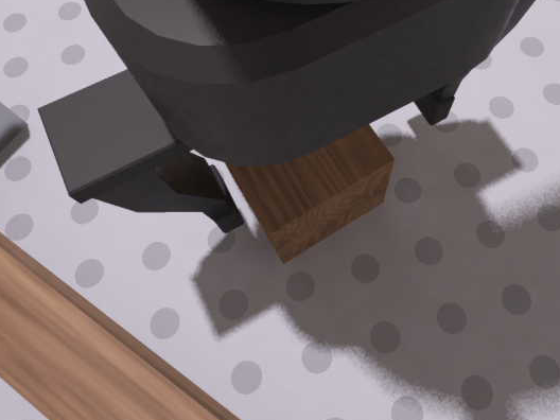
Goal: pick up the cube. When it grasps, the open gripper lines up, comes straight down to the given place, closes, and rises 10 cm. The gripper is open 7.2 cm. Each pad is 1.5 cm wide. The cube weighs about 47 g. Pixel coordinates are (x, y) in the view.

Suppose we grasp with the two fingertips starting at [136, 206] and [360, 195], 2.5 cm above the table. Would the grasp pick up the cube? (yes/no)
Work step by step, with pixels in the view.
Way in: a finger hits the cube at [384, 149].
Answer: no
